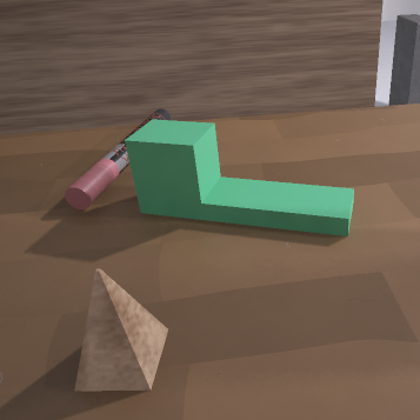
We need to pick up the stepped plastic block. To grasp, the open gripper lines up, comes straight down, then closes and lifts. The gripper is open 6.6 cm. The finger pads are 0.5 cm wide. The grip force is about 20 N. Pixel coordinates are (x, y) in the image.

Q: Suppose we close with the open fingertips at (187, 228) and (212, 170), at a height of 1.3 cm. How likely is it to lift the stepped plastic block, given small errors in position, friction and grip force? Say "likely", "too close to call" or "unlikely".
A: likely
